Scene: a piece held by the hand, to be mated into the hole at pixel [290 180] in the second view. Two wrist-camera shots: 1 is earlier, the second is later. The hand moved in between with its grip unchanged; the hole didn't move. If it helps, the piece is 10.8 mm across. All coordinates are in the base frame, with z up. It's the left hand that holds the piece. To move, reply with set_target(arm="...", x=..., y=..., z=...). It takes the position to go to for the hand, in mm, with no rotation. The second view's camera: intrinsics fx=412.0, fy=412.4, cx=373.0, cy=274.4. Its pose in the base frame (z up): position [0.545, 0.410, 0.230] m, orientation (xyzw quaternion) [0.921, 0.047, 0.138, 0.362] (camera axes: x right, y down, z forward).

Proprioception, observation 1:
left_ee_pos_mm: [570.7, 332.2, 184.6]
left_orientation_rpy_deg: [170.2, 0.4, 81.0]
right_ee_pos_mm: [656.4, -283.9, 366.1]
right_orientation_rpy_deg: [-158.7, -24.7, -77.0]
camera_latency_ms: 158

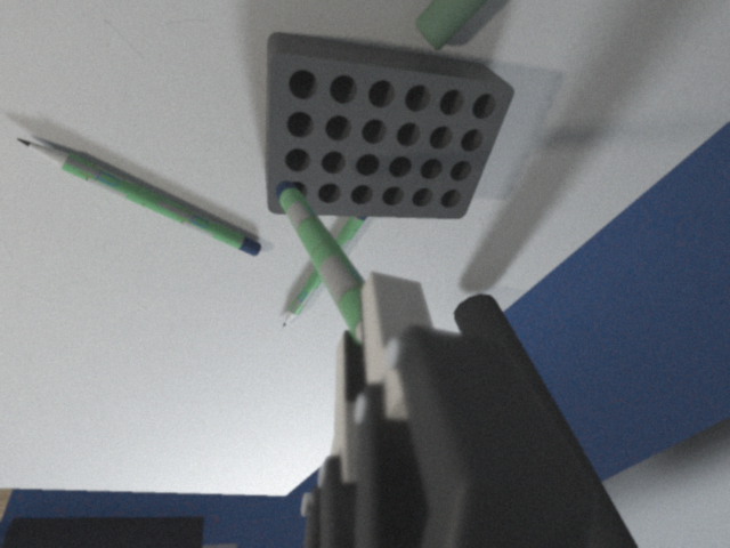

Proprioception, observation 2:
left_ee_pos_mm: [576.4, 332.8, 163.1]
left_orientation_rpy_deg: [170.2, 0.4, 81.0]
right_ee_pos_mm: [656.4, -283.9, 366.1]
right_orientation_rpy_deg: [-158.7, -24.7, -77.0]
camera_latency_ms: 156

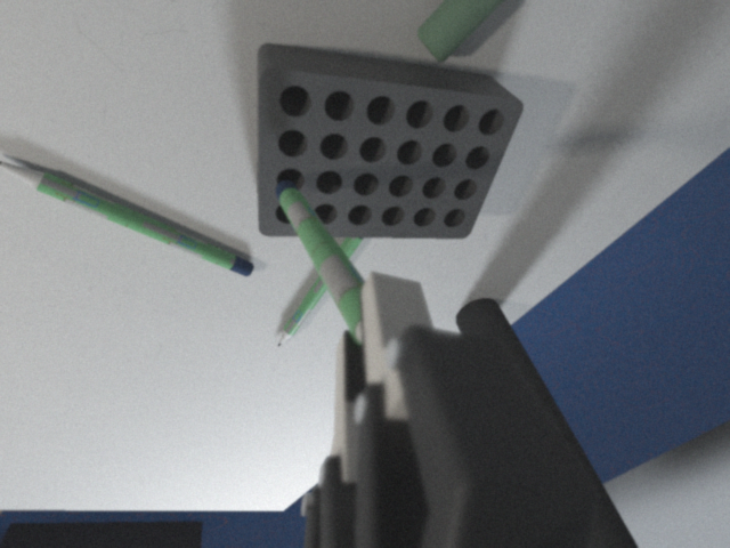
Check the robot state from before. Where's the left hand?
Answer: [576.4, 332.8, 163.1]
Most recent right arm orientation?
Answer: [-158.7, -24.7, -77.0]
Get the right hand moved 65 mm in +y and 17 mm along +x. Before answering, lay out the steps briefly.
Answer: Now at [656.4, -283.9, 366.1]
Move by [17.0, 65.0, 0.0]
x: 656.4 + 17.0 = 673.4
y: -283.9 + 65.0 = -218.9
z: 366.1 + 0.0 = 366.1
=> set_target(arm="right", x=673.4, y=-218.9, z=366.1)
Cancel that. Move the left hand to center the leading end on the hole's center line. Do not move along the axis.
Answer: set_target(arm="left", x=579.5, y=332.3, z=163.1)
